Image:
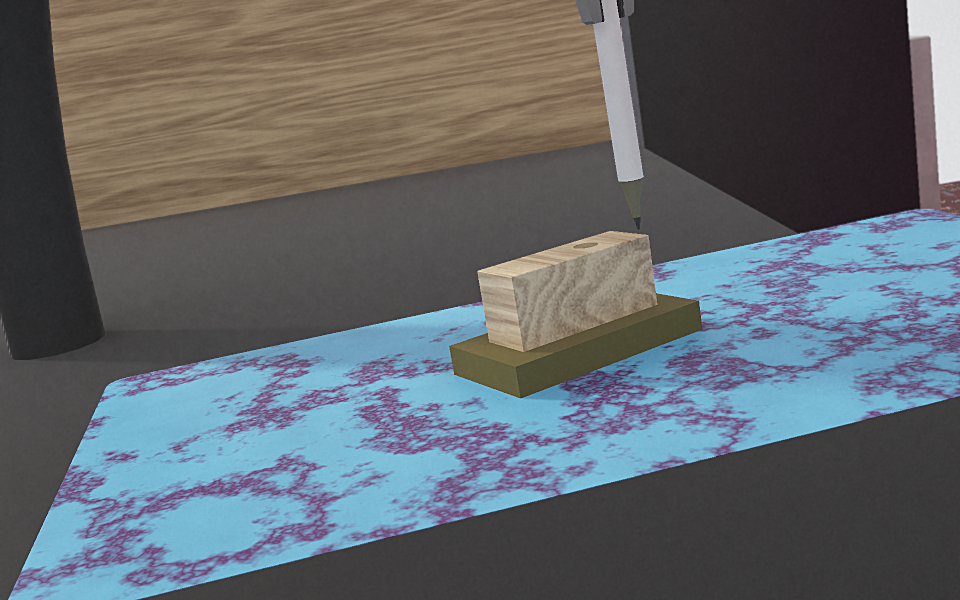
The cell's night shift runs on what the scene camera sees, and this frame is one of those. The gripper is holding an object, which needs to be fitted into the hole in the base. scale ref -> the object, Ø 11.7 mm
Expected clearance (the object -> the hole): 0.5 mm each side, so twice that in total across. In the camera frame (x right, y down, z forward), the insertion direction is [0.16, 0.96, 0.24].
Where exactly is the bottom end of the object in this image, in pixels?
(638, 229)
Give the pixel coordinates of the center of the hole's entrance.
(585, 245)
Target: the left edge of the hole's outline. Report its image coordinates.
(573, 247)
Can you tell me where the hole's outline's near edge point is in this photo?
(585, 248)
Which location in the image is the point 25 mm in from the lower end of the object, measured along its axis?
(630, 177)
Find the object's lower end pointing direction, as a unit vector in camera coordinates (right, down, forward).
[0.19, 0.95, 0.26]
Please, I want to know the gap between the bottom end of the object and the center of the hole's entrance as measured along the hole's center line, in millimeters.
10
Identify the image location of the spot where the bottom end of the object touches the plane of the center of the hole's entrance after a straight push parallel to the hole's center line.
(641, 250)
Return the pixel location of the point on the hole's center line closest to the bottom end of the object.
(583, 225)
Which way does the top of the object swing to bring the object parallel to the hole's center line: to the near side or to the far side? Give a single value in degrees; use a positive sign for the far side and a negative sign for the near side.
1
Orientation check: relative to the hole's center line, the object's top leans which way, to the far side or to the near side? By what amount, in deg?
1° to the near side
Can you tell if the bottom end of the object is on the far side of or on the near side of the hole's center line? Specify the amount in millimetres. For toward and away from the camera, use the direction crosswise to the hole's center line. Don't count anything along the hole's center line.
Can't tell exactly from this view: probably between 33 mm to the near side and 23 mm to the near side. A closer look or another angle would help.
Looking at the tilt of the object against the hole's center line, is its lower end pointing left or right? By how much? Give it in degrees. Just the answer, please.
1° right
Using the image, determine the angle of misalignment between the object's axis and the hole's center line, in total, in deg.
2
